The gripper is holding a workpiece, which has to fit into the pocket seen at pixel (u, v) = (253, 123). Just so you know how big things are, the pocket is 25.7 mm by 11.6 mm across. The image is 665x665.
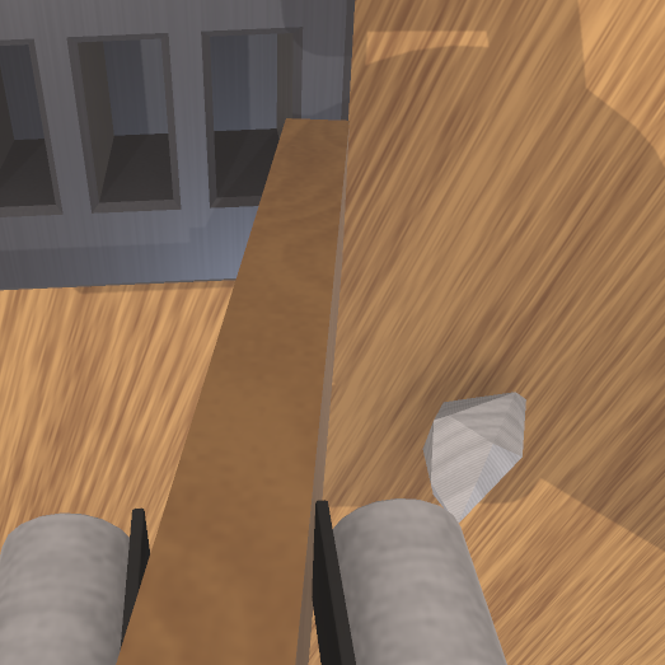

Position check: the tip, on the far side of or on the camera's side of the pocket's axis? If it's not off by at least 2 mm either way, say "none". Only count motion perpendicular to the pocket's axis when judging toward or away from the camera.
Far side
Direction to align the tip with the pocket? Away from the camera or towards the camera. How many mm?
Towards, 11.5 mm
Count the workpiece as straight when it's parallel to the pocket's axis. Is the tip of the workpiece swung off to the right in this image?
Yes.
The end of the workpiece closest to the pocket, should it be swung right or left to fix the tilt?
It should be swung left.
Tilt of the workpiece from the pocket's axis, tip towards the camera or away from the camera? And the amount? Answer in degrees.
Away, 6 deg
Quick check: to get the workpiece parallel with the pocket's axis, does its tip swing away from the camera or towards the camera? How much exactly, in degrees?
Towards, 6 deg
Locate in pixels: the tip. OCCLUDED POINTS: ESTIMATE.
(315, 191)
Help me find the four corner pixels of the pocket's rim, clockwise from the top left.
(209, 39), (294, 35), (291, 198), (217, 201)
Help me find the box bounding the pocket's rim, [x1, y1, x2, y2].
[209, 35, 294, 201]
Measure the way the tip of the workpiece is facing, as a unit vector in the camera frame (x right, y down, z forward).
[0.19, -0.45, 0.87]
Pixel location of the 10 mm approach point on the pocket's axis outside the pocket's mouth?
(258, 154)
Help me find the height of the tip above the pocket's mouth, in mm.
3.3 mm
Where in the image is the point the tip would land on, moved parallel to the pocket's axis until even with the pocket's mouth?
(312, 180)
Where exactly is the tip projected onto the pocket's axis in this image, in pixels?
(254, 133)
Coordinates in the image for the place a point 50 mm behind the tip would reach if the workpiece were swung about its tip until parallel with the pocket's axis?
(388, 457)
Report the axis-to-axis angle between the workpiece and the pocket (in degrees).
13 deg
